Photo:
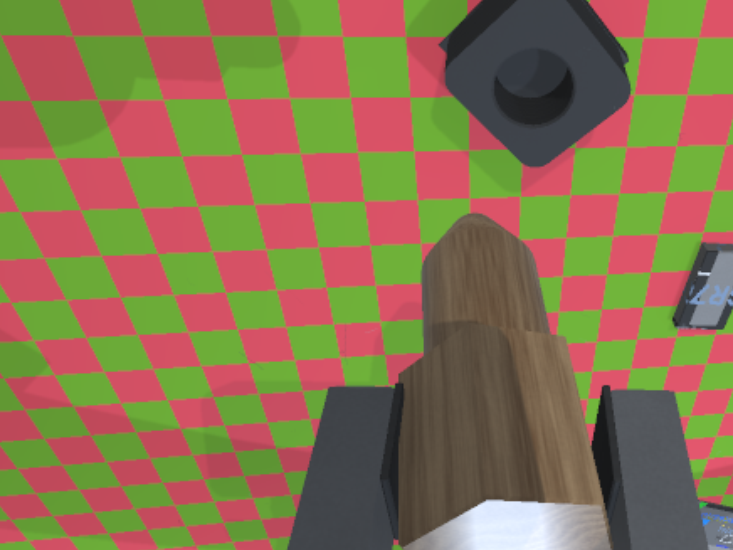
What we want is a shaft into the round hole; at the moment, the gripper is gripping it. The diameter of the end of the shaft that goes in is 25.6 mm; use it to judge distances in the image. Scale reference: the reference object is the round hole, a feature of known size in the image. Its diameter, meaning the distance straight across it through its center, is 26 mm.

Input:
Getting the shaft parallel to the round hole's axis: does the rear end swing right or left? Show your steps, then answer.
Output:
Tip at (474, 230)
50 mm back along its center line: (494, 398)
If it were straight, that would be at (469, 396)
The difference has a component of 24.4 px right
At about 5.38 px/mm, that's 24.4 / 5.38 = 4.5 mm
Its rear end leans asin(4.5 / 50) = 5° that way, so its tip points left
=> left

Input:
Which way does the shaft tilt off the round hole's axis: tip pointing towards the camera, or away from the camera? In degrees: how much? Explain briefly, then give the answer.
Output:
Tip at (474, 230)
50 mm back along its center line: (494, 398)
If it were straight, that would be at (469, 396)
The difference has a component of 4.0 px away from the camera
At about 3.33 px/mm, that's 4.0 / 3.33 = 1.2 mm
Its rear end leans asin(1.2 / 50) = 1° that way, so its tip points towards the camera
=> 1° towards

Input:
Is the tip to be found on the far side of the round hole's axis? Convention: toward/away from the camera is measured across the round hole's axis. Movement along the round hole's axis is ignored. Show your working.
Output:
Tip at (474, 230), round hole at (533, 89)
Gap along the axis ≈ 78.0 mm
Pushed straight in, it lands at (478, 81)
Its miss has a component of 10.2 px towards the camera
Scale that way ≈ 2.97 px/mm
Offset = 10.2 / 2.97 = 3.4 mm
=> no

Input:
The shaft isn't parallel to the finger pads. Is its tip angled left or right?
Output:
left

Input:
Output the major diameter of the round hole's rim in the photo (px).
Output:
80

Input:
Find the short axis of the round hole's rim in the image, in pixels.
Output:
75

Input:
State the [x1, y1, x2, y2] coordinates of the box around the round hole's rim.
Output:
[494, 50, 573, 126]

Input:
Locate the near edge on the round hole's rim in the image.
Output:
(533, 50)

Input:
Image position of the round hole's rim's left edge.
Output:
(493, 90)

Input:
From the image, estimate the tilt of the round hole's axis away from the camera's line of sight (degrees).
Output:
26
